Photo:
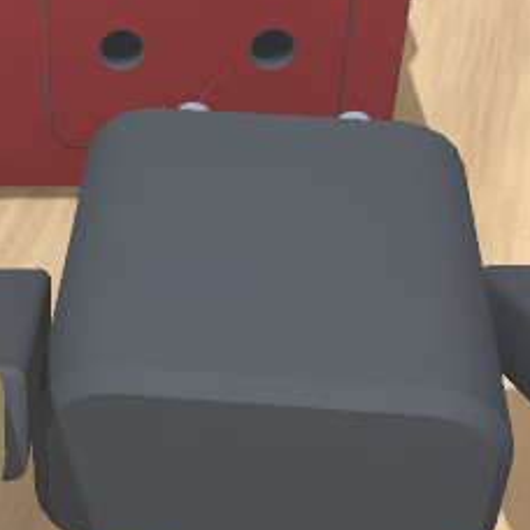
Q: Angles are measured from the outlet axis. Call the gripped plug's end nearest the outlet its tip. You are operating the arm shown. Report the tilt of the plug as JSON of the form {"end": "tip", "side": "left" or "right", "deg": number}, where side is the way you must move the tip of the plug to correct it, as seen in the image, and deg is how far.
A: {"end": "tip", "side": "left", "deg": 6}
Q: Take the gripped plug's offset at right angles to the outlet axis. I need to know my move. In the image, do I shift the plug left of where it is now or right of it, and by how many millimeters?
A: Left of it, 8 mm
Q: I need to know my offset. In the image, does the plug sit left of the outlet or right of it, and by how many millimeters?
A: Right of it, 8 mm
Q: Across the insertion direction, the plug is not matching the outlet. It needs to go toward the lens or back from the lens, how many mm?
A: Toward the lens, 4 mm.
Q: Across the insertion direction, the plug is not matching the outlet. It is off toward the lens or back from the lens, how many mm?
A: Back from the lens, 4 mm.
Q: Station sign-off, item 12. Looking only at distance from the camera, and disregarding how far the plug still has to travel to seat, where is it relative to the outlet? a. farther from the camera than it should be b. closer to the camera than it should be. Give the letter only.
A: a
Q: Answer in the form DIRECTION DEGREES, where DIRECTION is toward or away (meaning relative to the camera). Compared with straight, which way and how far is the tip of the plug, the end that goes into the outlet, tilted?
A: away 2
